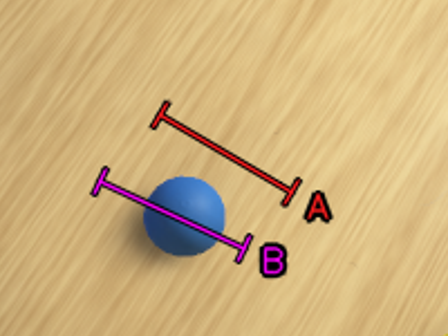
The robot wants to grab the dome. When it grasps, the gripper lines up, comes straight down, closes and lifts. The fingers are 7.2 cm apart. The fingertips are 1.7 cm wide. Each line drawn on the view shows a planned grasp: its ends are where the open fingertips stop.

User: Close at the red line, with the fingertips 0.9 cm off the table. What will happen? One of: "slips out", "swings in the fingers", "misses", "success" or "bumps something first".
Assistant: misses
